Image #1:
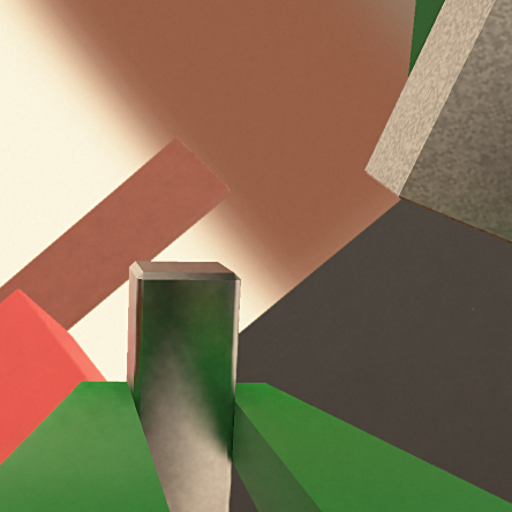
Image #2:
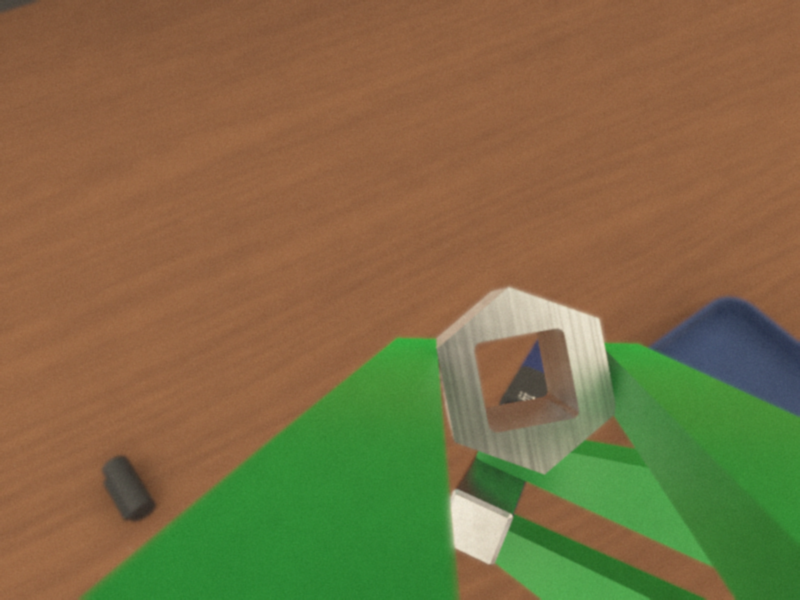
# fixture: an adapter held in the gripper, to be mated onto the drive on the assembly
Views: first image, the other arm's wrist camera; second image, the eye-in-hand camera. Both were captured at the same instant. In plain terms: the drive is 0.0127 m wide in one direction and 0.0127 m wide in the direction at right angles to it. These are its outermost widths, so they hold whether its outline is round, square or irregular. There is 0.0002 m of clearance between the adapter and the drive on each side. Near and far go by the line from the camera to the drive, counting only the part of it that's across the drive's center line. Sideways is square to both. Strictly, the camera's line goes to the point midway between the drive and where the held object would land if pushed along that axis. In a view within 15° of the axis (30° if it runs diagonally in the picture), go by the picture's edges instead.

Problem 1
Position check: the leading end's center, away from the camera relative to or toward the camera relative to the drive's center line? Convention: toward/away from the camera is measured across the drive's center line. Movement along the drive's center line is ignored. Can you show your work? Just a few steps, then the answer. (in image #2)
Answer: Image #2: leading end at (505, 366), drive at (472, 529)
Image #1: leading end at (462, 211), drive at (182, 266)
Let g be the gap along the axis, d the offset away from image #2's camera, and s the offset to the right in image #2
s ≈ -9.1 mm
In image #2 it looks -27.5 mm out along the axis: 0.53 g + 0.85 d + 0.05 s = -27.5
In image #1 it looks 8.2 mm out along the axis: 0.99 g - 0.12 s = 8.2
Solving: g = 7.2 mm, d = -36.3 mm
=> toward

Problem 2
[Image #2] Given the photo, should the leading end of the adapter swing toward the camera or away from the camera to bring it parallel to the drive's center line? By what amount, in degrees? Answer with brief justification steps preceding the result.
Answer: Leading end at (505, 366)
20 mm back along its center line: (521, 377)
If it were straight, that would be at (480, 403)
The difference has a component of 39.6 px toward the camera
At about 6.16 px/mm, that's 39.6 / 6.16 = 6.4 mm
Its rear end leans asin(6.4 / 20) = 19° that way, so its leading end points away from the camera
=> toward, 19°

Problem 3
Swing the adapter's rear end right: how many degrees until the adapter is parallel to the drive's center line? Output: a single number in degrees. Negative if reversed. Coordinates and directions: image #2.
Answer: -10

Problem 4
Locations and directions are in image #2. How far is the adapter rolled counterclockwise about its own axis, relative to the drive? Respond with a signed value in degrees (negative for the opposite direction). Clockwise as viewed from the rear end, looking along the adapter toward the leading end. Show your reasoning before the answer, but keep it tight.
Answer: Across its leading end, its midline runs from (491, 295) to (518, 437)
Matched to the drive, that would run from (529, 298) to (481, 434)
So it's rolled about 31° counterclockwise
=> 31
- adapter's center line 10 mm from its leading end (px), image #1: (500, 139)
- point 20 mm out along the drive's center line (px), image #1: (188, 106)
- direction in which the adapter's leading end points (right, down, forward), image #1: [-0.30, 0.88, 0.38]
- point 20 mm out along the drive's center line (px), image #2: (446, 585)
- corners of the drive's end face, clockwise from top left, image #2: (455, 494), (508, 518), (489, 564), (439, 540)
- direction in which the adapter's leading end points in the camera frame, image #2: [0.03, 0.02, 1.00]
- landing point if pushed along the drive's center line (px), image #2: (512, 355)
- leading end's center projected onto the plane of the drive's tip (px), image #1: (457, 265)
